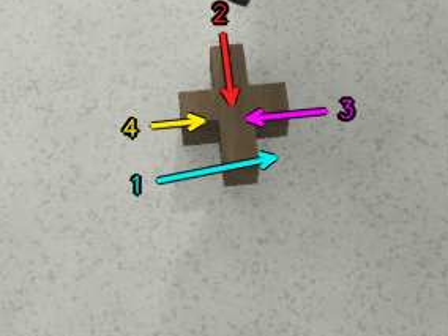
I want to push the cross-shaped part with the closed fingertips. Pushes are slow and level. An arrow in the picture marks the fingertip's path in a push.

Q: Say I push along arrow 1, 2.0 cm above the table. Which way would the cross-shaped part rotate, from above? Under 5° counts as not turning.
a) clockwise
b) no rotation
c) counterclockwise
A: c
